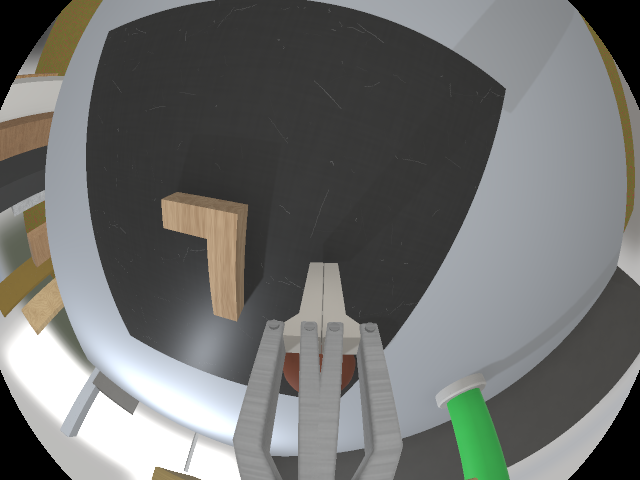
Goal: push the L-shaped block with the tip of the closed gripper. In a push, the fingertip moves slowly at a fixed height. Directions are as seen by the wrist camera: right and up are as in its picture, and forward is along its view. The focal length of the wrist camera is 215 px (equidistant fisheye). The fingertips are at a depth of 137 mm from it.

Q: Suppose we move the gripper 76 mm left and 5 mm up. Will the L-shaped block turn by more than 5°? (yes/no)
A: yes
